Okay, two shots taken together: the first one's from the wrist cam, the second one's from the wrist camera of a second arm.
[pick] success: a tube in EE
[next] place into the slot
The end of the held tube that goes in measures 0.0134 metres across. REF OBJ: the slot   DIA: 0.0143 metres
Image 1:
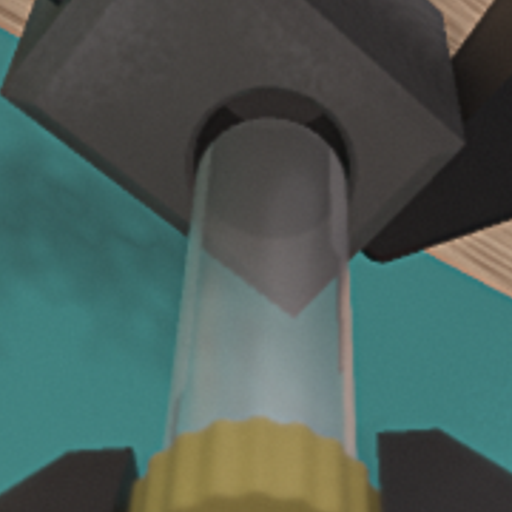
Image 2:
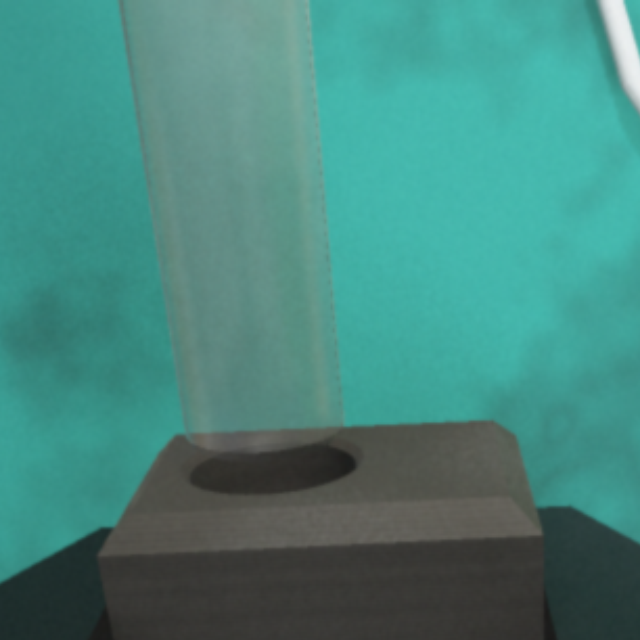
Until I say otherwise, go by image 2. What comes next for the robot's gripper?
It's lined up and straight, so push it straight in.
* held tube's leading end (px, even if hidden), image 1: (271, 185)
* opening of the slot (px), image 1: (271, 170)
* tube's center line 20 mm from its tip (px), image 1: (266, 296)
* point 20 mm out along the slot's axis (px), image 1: (266, 279)
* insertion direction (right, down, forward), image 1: [-0.05, -0.66, 0.75]
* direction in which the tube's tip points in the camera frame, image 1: [-0.05, -0.66, 0.75]
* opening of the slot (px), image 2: (272, 461)
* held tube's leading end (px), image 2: (267, 437)
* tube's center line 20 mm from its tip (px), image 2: (237, 188)
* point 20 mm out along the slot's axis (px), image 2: (244, 217)
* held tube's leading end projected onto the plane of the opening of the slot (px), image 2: (269, 460)
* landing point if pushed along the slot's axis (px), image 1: (272, 175)
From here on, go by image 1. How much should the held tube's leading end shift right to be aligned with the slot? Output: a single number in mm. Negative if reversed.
-0.1
